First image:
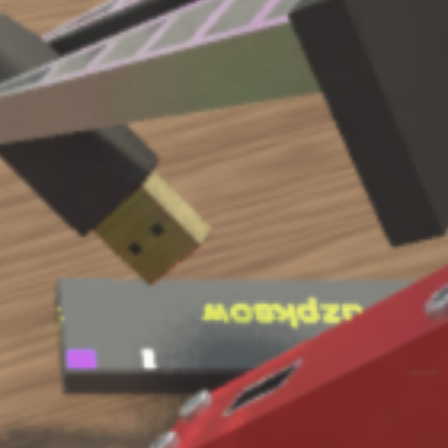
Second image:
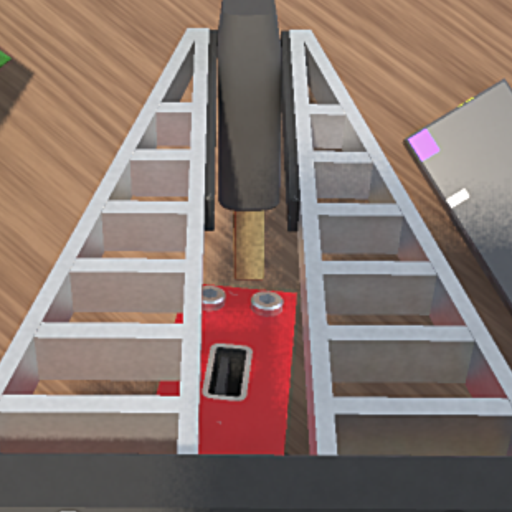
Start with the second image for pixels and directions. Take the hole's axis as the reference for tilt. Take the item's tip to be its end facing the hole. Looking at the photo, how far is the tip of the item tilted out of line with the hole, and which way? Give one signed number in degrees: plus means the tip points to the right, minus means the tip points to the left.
3°

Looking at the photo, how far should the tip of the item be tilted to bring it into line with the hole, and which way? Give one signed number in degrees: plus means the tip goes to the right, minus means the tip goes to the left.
-3°

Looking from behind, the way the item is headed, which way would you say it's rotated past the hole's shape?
Counterclockwise.

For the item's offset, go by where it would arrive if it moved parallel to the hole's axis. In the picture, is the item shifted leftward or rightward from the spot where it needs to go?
It's shifted rightward.

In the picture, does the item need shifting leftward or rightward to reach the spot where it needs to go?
It needs shifting leftward.

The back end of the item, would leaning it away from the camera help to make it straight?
No

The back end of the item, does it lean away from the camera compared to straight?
Yes

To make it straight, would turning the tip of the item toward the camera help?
No

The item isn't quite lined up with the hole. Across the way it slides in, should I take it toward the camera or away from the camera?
away

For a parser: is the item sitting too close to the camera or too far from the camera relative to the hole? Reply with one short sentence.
It is too close to the camera.
